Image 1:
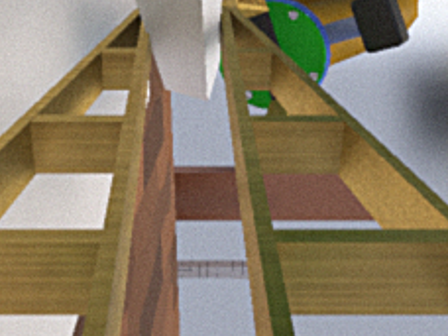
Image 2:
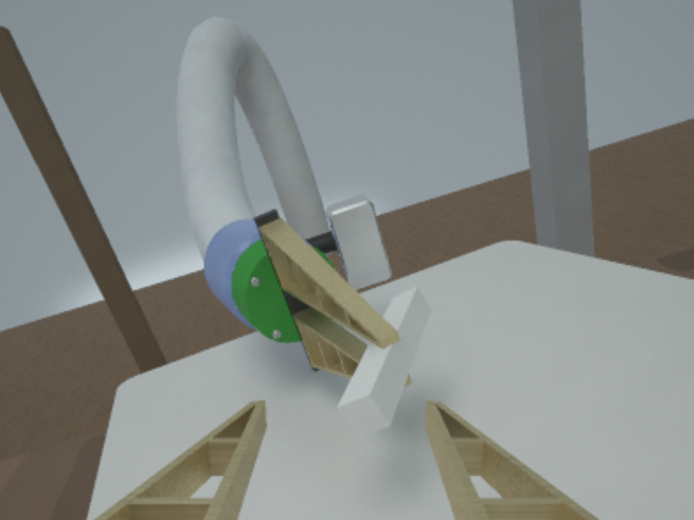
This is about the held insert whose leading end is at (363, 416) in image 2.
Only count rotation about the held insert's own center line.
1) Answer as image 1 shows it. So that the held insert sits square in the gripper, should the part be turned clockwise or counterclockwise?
counterclockwise
